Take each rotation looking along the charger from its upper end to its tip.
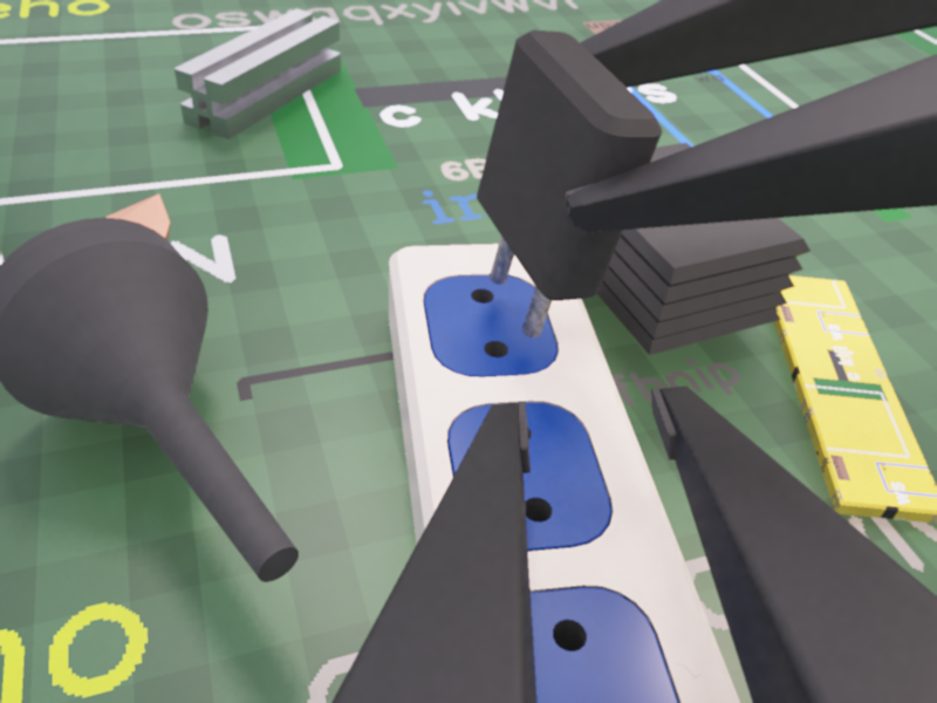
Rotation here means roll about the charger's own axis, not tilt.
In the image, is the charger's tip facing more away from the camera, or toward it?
Away
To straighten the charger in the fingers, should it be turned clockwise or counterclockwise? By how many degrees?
Clockwise, 13 degrees
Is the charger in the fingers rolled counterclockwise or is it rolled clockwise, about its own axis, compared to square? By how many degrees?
Counterclockwise, 13 degrees
